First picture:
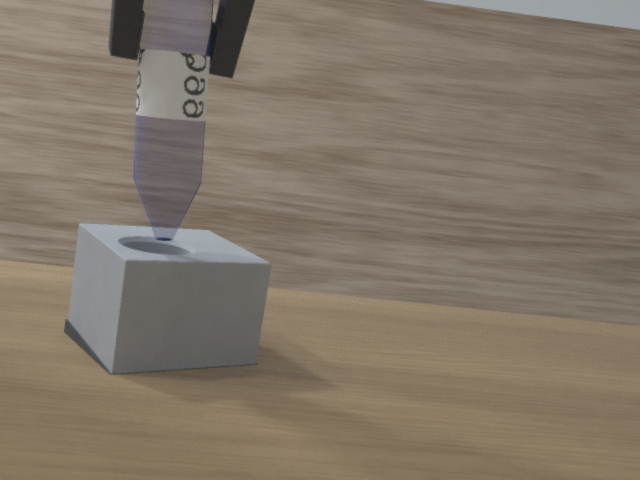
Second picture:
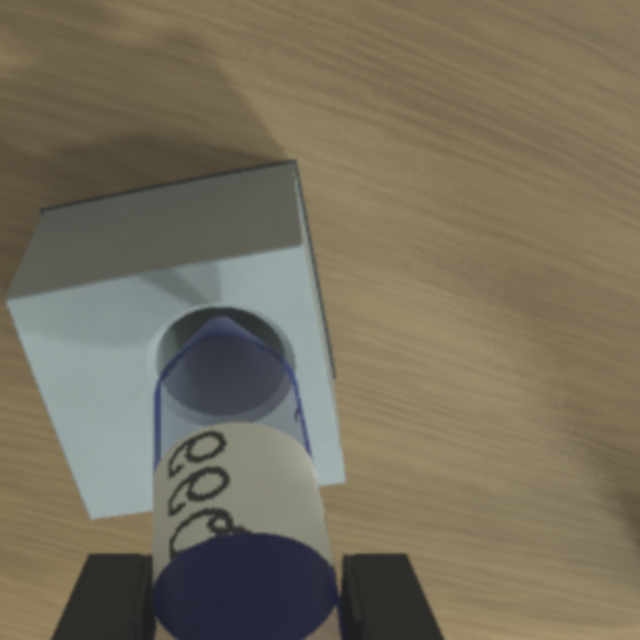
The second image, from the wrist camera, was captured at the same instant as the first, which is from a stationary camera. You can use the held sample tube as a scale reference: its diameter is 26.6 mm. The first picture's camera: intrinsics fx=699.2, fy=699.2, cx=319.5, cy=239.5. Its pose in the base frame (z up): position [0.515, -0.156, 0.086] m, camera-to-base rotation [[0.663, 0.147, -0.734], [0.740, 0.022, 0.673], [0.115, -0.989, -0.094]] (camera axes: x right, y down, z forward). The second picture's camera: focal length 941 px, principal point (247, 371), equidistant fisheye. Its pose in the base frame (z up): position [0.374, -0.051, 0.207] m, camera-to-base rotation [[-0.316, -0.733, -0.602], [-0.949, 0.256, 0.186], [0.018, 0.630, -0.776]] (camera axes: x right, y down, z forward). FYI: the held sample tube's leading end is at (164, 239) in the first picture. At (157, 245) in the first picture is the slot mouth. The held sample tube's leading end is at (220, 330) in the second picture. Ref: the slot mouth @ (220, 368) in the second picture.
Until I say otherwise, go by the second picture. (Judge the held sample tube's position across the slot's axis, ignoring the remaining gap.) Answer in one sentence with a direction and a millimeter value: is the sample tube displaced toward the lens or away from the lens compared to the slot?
It is displaced 12.9 mm toward the lens.
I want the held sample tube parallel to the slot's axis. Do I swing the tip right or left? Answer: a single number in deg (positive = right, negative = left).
4
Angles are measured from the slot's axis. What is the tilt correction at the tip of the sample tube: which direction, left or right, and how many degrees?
Right, 4°
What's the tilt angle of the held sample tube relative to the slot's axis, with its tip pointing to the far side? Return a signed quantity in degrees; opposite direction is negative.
0
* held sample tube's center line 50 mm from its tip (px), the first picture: (171, 114)
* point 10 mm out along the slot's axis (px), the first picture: (160, 222)
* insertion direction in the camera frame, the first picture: [-0.17, 0.97, 0.17]
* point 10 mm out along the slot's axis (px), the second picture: (219, 394)
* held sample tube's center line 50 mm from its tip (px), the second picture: (235, 493)
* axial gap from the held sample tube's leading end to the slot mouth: 5.5 mm
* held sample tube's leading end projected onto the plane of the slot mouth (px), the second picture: (221, 316)
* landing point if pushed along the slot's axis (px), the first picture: (162, 252)
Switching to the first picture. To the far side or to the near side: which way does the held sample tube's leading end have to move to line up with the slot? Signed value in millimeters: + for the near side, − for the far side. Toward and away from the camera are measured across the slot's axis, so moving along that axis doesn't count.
-12.7
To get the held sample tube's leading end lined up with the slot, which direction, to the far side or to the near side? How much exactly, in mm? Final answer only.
far side, 12.7 mm
